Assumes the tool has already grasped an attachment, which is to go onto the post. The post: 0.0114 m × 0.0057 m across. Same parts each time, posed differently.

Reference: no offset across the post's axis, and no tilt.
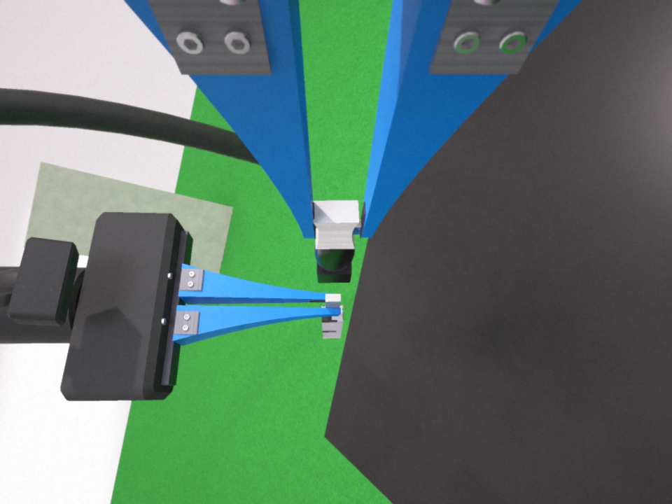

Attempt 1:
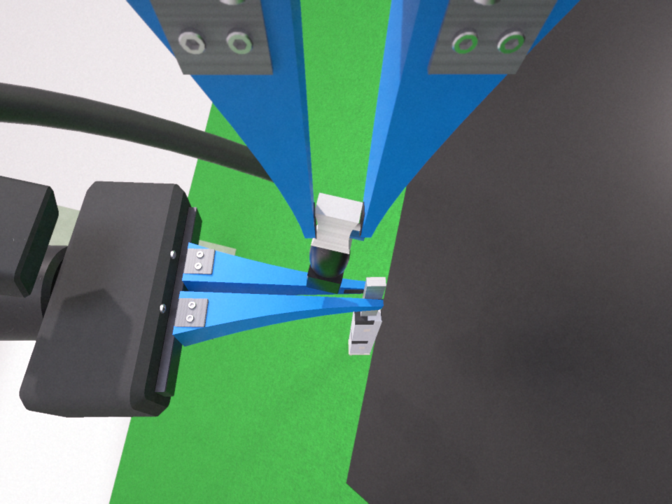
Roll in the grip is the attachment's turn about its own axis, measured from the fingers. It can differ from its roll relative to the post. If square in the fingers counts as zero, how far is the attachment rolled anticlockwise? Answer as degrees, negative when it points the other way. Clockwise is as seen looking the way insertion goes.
-13
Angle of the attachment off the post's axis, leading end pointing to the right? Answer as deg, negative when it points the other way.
-5
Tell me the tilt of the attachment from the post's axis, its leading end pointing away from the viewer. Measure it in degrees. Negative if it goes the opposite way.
1
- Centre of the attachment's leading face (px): (324, 280)
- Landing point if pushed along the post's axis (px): (324, 280)

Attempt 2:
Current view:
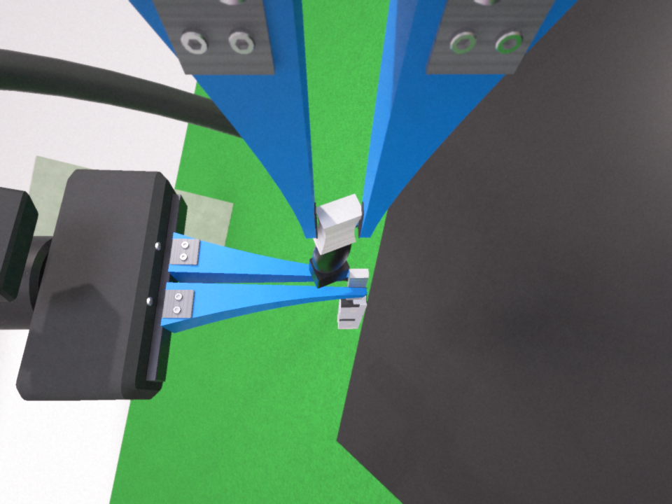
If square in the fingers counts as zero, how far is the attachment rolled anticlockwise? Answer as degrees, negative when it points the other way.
23
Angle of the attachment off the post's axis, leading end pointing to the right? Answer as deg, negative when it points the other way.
-4
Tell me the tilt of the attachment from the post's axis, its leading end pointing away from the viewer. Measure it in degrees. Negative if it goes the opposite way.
-1
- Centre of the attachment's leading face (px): (327, 273)
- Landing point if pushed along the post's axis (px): (327, 274)

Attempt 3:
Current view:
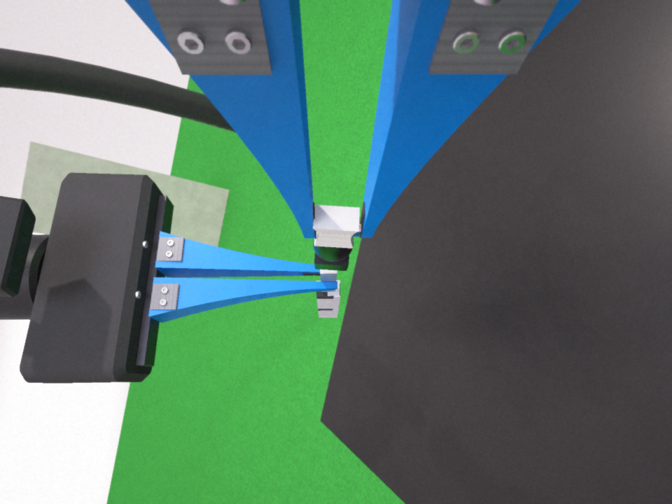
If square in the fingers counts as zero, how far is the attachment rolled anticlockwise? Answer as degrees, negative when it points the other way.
-4
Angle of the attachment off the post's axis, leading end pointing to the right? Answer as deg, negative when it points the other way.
-1
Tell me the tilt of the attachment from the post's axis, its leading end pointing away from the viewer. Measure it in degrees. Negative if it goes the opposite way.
6
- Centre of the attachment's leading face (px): (331, 259)
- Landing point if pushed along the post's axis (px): (330, 271)

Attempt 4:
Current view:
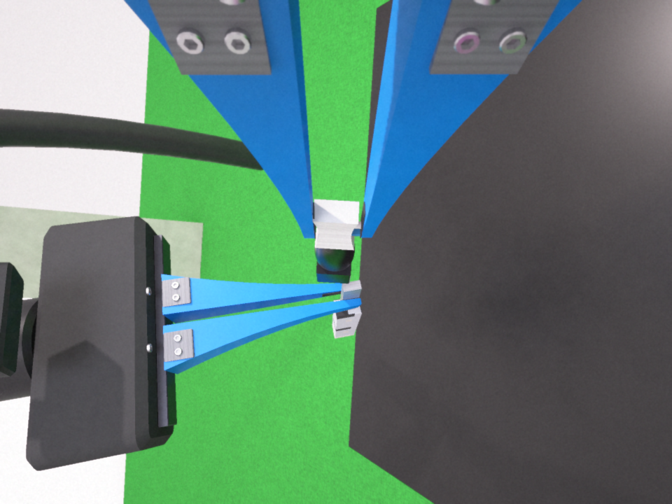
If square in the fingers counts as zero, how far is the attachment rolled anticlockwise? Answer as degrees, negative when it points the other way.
-4
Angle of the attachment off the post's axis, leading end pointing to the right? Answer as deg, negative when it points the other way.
0
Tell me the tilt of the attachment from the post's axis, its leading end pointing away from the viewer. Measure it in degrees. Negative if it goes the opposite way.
0
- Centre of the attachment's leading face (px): (333, 271)
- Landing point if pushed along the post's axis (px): (333, 277)

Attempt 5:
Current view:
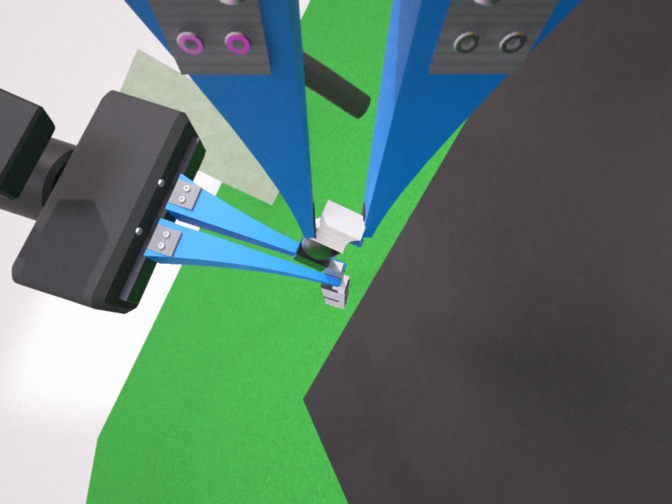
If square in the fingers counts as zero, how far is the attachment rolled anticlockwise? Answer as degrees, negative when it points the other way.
-23
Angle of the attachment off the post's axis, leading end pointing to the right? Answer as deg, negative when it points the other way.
-14
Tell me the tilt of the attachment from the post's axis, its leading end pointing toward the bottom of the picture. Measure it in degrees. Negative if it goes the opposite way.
-4
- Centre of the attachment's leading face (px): (311, 255)
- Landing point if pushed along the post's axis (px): (312, 257)
